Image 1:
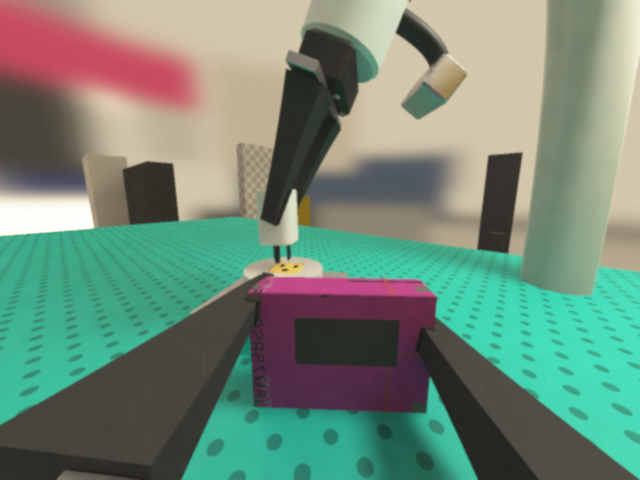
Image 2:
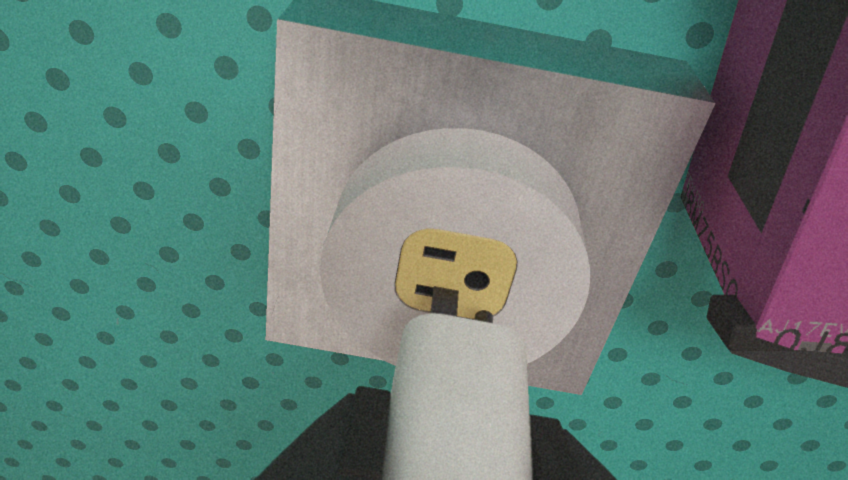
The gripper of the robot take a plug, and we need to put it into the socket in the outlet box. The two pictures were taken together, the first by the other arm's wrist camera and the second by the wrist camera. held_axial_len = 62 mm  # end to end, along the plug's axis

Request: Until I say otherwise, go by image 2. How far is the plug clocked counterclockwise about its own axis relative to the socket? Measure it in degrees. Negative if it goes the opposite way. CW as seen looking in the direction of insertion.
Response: 0
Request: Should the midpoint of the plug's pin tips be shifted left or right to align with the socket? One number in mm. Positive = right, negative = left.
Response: -2.2
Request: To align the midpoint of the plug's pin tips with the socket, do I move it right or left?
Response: left
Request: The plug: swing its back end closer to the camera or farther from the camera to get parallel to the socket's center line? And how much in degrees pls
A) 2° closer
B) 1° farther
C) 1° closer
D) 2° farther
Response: A
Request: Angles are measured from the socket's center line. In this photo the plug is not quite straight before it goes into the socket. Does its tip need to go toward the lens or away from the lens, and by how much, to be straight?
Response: Away from the lens, 2°
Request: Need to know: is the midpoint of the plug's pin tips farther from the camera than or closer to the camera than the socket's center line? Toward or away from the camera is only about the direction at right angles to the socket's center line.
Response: farther
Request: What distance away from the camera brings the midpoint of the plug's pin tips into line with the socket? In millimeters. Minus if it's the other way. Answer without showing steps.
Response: -5.5
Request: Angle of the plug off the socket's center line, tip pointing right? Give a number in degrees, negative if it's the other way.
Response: 1
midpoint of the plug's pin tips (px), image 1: [280, 260]
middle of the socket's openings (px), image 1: [287, 267]
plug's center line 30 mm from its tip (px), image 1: [278, 227]
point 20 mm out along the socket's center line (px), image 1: [286, 246]
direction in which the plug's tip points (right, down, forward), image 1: [0.02, 0.99, 0.15]
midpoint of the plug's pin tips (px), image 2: [461, 311]
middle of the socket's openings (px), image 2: [454, 276]
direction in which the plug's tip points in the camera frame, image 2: [0.09, -0.60, 0.80]
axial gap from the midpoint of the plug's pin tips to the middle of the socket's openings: 7.1 mm
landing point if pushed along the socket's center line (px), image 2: [462, 293]
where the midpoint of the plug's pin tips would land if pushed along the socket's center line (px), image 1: [280, 268]
